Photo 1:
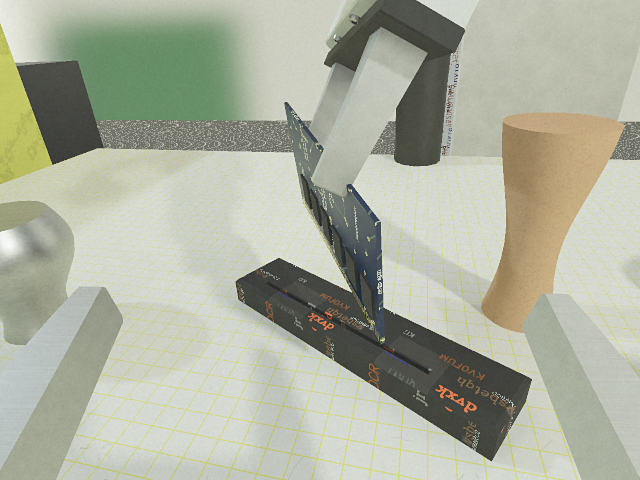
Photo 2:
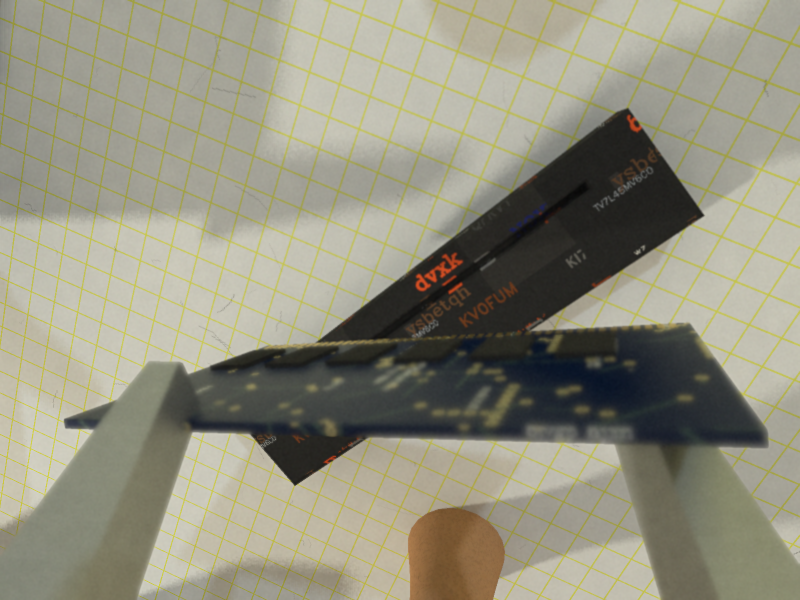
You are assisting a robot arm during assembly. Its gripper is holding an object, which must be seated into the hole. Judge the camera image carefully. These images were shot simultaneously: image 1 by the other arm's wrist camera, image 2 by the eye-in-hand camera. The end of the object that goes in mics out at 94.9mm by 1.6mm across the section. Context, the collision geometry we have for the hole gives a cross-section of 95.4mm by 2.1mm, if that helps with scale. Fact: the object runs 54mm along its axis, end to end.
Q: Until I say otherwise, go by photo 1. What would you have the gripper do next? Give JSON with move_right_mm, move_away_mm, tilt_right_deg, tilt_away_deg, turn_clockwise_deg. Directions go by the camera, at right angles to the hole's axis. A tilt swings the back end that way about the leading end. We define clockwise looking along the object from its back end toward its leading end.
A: {"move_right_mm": -0.9, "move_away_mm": -5.4, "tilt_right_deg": 5, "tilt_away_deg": 13, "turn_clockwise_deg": -29}
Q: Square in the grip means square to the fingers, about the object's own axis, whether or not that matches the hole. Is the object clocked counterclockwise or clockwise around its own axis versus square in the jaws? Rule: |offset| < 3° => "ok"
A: counterclockwise
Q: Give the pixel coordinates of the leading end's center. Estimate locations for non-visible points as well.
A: [335, 258]
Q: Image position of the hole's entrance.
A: [335, 319]
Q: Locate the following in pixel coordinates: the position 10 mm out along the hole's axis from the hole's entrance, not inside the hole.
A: [334, 302]
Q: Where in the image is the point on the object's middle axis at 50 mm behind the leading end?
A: [321, 156]
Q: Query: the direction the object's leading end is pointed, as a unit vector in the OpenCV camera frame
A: [0.13, 0.75, 0.65]
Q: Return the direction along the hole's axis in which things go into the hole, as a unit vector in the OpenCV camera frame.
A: [0.04, 0.88, 0.46]
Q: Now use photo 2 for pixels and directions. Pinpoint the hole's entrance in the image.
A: [436, 296]
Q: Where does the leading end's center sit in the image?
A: [444, 339]
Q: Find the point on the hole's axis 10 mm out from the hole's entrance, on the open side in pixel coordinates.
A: [431, 306]
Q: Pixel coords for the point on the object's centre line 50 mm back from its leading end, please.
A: [331, 418]
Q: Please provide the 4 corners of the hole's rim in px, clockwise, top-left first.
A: [314, 380], [578, 186], [583, 193], [319, 386]
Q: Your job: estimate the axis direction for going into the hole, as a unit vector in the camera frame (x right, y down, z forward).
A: [0.18, -0.27, 0.95]
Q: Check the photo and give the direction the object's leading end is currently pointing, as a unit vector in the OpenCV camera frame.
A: [0.38, -0.14, 0.91]
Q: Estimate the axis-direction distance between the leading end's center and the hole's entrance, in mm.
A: 29.2 mm
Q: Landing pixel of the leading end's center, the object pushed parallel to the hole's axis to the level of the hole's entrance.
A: [455, 303]
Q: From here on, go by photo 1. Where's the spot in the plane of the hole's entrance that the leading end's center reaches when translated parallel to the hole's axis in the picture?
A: [337, 312]
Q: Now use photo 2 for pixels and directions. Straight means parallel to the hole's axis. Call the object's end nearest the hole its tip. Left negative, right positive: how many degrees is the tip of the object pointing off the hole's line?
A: 13°
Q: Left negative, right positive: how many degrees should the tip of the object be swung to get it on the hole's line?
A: -13°
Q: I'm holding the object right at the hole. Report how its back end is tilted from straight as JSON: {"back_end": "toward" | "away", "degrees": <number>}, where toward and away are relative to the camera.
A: {"back_end": "toward", "degrees": 3}
